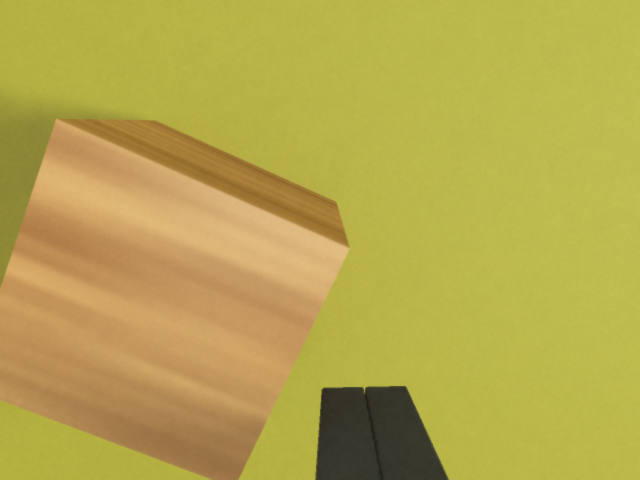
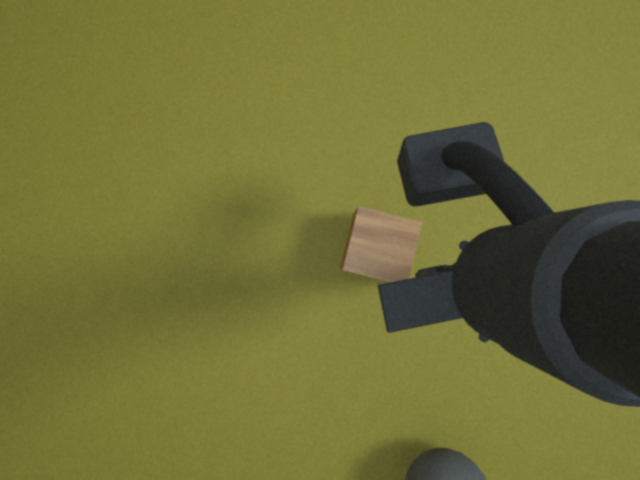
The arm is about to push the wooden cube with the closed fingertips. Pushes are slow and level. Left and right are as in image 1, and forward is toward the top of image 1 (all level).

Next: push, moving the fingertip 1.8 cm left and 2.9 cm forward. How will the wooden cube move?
It slides, and turns counterclockwise by about 20° (seen from above).

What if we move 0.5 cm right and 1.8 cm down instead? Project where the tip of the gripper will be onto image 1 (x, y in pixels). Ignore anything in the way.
(375, 367)

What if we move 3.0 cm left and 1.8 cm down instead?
(238, 369)
